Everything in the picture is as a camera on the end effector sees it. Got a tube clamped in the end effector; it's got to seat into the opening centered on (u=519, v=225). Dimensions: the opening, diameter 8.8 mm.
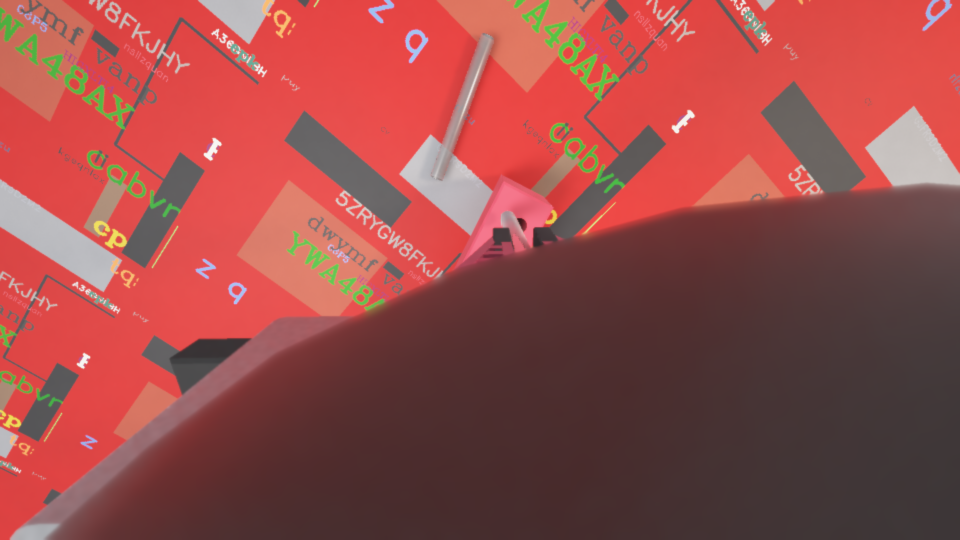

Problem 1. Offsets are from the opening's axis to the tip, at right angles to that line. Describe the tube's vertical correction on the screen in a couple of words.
Move it down
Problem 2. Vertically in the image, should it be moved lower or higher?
Lower
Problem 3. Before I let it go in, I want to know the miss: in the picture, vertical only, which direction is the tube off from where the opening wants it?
Up
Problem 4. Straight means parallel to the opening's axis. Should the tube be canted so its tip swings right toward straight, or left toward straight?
Right
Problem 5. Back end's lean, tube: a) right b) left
a
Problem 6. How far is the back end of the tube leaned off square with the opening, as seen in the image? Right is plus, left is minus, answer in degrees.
2°
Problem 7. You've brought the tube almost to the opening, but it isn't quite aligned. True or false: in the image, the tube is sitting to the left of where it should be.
True
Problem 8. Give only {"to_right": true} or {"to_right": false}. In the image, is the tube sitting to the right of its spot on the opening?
{"to_right": false}
